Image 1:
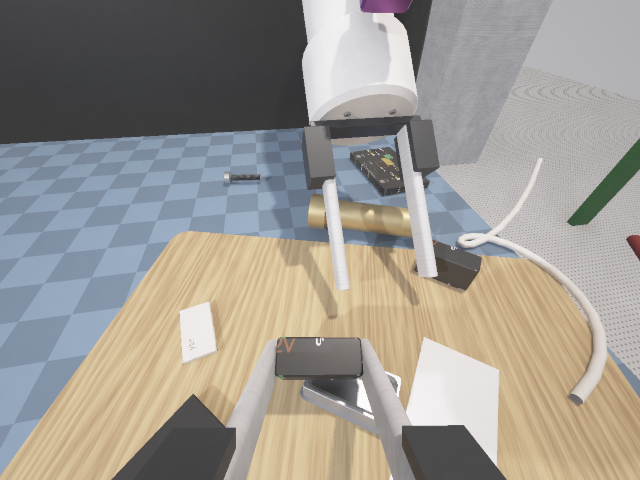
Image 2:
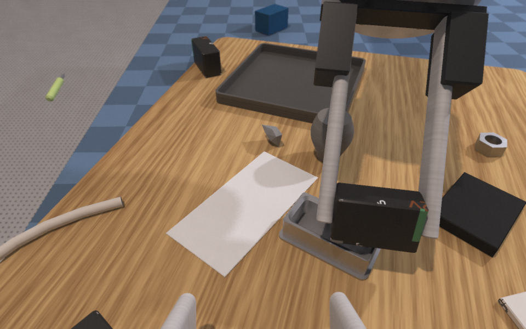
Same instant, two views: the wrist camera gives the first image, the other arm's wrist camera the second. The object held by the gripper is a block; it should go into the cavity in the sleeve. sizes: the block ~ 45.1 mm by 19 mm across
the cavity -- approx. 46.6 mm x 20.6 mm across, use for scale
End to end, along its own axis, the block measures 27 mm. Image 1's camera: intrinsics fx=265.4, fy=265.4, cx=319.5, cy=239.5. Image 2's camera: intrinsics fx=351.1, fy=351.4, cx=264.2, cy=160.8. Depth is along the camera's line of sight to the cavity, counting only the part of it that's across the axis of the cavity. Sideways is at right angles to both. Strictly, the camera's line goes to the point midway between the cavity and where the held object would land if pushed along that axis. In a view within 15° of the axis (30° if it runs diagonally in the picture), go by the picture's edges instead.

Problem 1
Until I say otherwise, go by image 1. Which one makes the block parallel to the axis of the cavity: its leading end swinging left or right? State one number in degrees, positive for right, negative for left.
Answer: +4
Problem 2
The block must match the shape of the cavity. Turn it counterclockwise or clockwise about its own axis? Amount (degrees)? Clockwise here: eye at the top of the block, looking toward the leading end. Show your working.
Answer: Across its leading end, its midline runs from [282, 362] to [353, 362]
Matched to the cavity, that would run from [286, 347] to [351, 377]
So it's rolled about 23° counterclockwise
So: Clockwise, 23°
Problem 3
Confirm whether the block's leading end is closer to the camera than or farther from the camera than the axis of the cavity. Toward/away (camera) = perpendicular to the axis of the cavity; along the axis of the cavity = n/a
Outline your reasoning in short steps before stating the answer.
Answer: Image 1: leading end at [318, 362], cavity at [352, 381]
Image 2: leading end at [370, 237], cavity at [333, 223]
Let g be the gap along the axis, d the offset away from image 1's camera, and s the offset to the right in image 1
s ≈ -22.1 mm
In image 1 it looks 2.2 mm out along the axis: 0.33 g + 0.93 d + 0.18 s = 2.2
In image 2 it looks -3.0 mm out along the axis: 0.64 g - 0.76 d + 0.07 s = -3.0
Solving: g = 4.0 mm, d = 5.2 mm
So: Farther
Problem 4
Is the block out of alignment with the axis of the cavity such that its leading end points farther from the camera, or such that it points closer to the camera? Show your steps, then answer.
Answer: If it were straight, the block would be seen about 21° from end-on
It's seen about 6° from end-on
Its top leans 21 - 6 = 15° closer to the camera, so its leading end points farther from the camera
So: Farther
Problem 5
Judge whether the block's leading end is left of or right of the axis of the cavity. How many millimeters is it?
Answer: Left, 22.1 mm
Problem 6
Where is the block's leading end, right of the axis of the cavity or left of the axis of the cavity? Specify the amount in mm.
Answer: Left, 22.1 mm
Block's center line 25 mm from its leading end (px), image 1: [319, 356]
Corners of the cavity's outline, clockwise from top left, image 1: [322, 350], [395, 380], [388, 418], [309, 382]
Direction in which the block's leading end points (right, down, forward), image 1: [-0.03, 0.51, 0.86]
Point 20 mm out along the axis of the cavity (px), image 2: [337, 200]
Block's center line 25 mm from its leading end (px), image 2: [379, 199]
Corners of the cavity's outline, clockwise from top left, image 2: [306, 196], [377, 228], [364, 254], [290, 218]
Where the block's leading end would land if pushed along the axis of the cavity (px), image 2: [369, 241]
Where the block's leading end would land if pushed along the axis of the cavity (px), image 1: [318, 364]
